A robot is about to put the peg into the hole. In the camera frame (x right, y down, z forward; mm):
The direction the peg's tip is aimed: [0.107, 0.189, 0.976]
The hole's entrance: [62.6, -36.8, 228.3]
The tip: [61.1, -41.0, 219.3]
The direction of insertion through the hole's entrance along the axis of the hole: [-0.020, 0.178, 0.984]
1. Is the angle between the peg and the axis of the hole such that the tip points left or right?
right
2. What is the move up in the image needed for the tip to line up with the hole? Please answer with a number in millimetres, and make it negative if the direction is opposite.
-2.6
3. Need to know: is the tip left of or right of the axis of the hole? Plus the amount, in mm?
left, 1.8 mm
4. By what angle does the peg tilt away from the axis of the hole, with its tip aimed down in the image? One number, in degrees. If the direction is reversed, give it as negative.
+1
